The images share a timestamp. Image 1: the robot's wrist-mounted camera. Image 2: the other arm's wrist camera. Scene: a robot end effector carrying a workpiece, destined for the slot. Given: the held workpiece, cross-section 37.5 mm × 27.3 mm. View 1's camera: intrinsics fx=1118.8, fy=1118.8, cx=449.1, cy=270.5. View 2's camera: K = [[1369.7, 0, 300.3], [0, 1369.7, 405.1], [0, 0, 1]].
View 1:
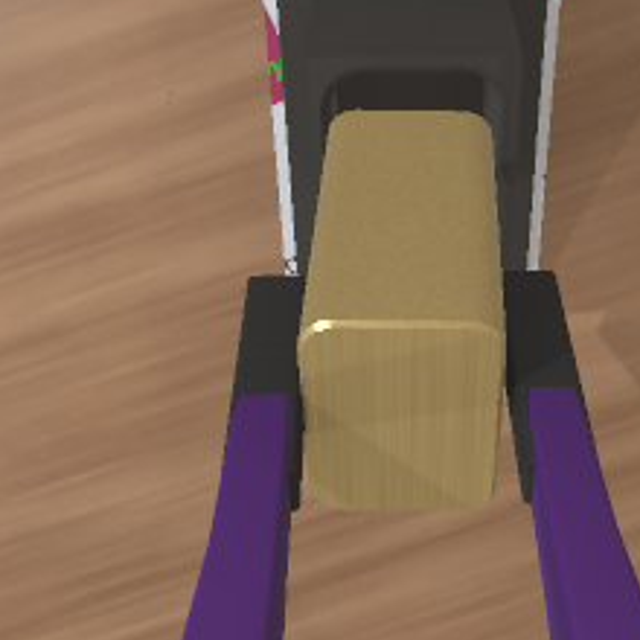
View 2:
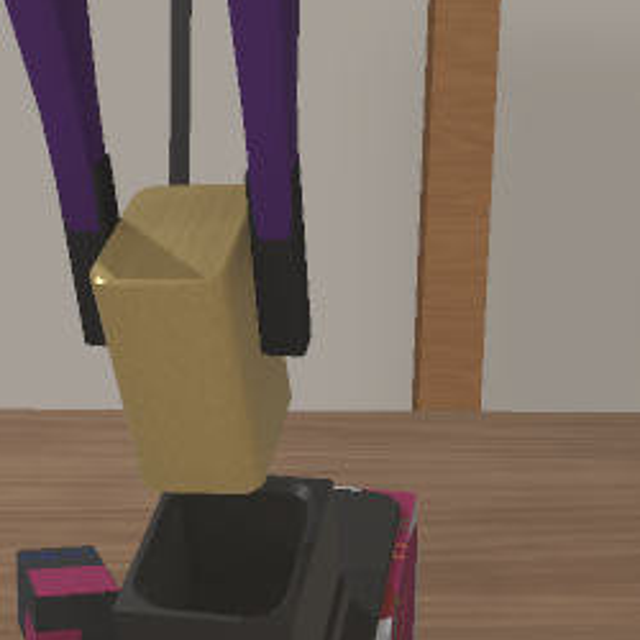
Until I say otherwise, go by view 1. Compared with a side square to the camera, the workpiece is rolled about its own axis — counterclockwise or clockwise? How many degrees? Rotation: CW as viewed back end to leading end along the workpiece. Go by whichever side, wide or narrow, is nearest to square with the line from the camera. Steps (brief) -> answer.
Across its leading end, its midline runs from (336, 200) to (484, 202)
Square to the camera, that would run from (336, 198) to (484, 204)
So it's rolled about 2° counterclockwise
Answer: counterclockwise, 2°

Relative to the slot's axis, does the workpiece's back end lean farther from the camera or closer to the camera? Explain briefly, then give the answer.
Leading end at (410, 201)
50 mm back along its center line: (403, 409)
If it were straight, that would be at (422, 397)
The difference has a component of 11.6 px farther from the camera
At about 5.29 px/mm, that's 11.6 / 5.29 = 2.2 mm
Its back end leans asin(2.2 / 50) = 3° that way, so its leading end points closer to the camera
Answer: farther

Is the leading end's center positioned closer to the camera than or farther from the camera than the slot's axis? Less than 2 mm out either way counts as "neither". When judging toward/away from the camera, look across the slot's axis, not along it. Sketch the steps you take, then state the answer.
View 1: leading end at (410, 201), slot at (415, 173)
View 2: leading end at (219, 438), slot at (228, 541)
Let g be the gap along the axis, d the offset away from view 1's camera, and s the offset to the right in view 1
s ≈ -1.3 mm
In view 1 it looks 4.8 mm out along the axis: 0.52 g + 0.85 d = 4.8
In view 2 it looks 22.5 mm out along the axis: 0.76 g - 0.63 d - 0.17 s = 22.5
Solving: g = 22.6 mm, d = -8.2 mm
Answer: closer

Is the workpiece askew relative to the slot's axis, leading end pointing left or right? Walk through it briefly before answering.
Leading end at (410, 201)
50 mm back along its center line: (403, 409)
If it were straight, that would be at (422, 397)
The difference has a component of 20.3 px left
At about 7.2 px/mm, that's 20.3 / 7.2 = 2.8 mm
Its back end leans asin(2.8 / 50) = 3° that way, so its leading end points right
Answer: right

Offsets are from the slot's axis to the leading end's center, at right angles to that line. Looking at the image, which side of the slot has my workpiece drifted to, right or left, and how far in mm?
Left, 1.3 mm

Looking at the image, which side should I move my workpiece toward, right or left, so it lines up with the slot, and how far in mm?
Right, 1.3 mm

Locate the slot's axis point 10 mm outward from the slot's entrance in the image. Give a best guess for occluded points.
(417, 201)

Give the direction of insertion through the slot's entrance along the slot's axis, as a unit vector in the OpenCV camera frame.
[-0.06, -0.59, 0.80]

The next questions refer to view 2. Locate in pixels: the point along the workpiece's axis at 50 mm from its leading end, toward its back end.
(179, 243)

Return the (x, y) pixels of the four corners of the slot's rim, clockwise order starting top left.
(184, 478), (314, 488), (277, 612), (133, 599)

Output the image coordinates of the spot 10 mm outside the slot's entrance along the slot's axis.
(223, 507)

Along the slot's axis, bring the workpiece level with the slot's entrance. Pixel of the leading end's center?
(228, 518)

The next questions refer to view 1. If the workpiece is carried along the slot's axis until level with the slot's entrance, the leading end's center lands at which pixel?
(406, 137)
